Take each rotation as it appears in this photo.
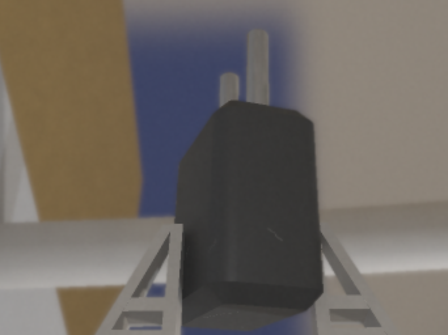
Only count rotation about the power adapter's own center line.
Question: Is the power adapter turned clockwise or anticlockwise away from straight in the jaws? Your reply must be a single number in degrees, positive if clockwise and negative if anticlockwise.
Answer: 19
